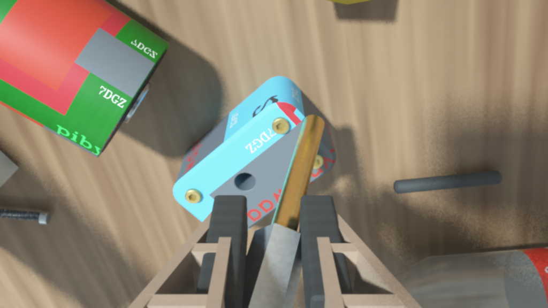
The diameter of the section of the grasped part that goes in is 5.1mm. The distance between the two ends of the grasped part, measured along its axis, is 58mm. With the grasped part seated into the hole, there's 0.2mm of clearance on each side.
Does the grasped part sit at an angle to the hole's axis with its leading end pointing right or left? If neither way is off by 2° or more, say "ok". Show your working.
Leading end at (314, 123)
30 mm back along its center line: (286, 221)
If it were straight, that would be at (327, 192)
The difference has a component of 40.8 px left
At about 5.34 px/mm, that's 40.8 / 5.34 = 7.6 mm
Its tail end leans asin(7.6 / 30) = 15° that way, so its leading end points right
Answer: right

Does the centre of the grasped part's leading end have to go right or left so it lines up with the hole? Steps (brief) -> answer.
Leading end at (314, 123), hole at (245, 182)
Gap along the axis ≈ 2.4 mm
Pushed straight in, it lands at (313, 118)
Its miss has a component of 69.7 px right
Scale that way ≈ 3.95 px/mm
Offset = 69.7 / 3.95 = 17.6 mm
Answer: left

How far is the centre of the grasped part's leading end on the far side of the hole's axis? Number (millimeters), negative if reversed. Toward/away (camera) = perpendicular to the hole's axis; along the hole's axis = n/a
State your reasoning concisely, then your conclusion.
Leading end at (314, 123), hole at (245, 182)
Gap along the axis ≈ 2.4 mm
Pushed straight in, it lands at (313, 118)
Its miss has a component of 61.2 px to the near side
Scale that way ≈ 3.47 px/mm
Offset = 61.2 / 3.47 = 17.6 mm
Answer: -17.6

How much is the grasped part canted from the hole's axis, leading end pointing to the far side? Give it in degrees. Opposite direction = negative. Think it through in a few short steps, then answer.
Leading end at (314, 123)
30 mm back along its center line: (286, 221)
If it were straight, that would be at (327, 192)
The difference has a component of 33.6 px to the far side
At about 4.37 px/mm, that's 33.6 / 4.37 = 7.7 mm
Its tail end leans asin(7.7 / 30) = 15° that way, so its leading end points to the near side
Answer: -15
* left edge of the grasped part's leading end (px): (303, 121)
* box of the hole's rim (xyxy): [234, 173, 255, 190]
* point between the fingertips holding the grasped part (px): (273, 215)
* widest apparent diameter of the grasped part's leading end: 21 px
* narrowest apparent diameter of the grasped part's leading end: 16 px
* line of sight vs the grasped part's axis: 41°
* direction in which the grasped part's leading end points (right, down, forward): [0.25, -0.69, 0.68]
